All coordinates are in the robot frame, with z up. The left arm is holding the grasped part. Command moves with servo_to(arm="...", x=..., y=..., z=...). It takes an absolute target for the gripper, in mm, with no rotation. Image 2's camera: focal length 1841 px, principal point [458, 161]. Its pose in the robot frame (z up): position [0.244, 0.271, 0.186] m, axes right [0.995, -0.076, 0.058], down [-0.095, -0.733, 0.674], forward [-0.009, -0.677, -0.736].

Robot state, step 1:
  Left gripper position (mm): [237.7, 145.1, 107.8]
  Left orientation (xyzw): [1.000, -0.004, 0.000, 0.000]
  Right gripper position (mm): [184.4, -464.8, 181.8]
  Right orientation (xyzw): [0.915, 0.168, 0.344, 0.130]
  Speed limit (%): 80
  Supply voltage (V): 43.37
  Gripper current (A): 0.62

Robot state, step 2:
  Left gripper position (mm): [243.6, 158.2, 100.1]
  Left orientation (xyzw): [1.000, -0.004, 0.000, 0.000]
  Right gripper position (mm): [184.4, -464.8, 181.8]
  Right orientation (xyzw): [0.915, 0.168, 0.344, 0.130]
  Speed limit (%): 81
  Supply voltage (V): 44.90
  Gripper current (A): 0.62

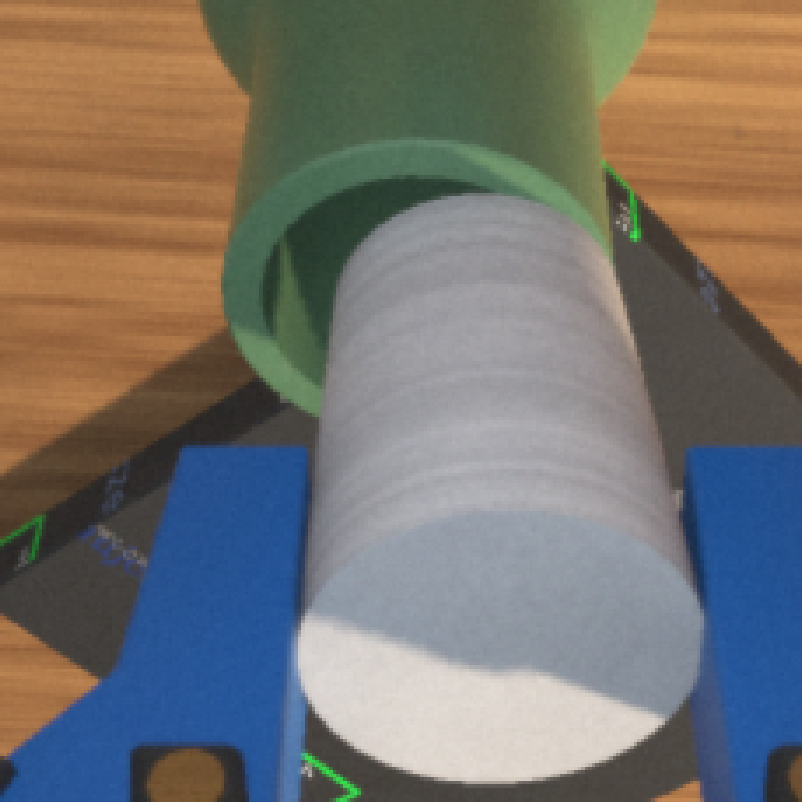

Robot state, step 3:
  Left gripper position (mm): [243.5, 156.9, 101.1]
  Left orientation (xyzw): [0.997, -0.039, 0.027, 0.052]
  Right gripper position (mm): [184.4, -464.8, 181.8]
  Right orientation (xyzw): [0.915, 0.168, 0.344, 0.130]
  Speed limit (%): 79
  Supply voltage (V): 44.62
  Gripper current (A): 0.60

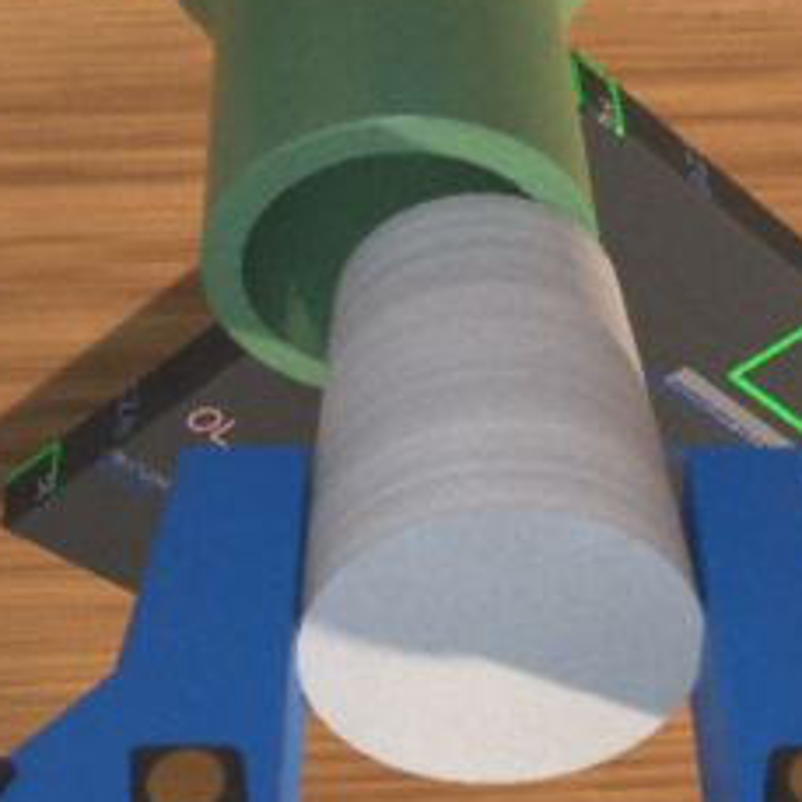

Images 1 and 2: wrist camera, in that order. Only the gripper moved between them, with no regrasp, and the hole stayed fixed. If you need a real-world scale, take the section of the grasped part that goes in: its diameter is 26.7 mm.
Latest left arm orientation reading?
[0.997, -0.039, 0.027, 0.052]
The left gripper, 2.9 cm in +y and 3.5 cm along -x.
servo_to(arm="left", x=208.5, y=185.9, z=101.1)
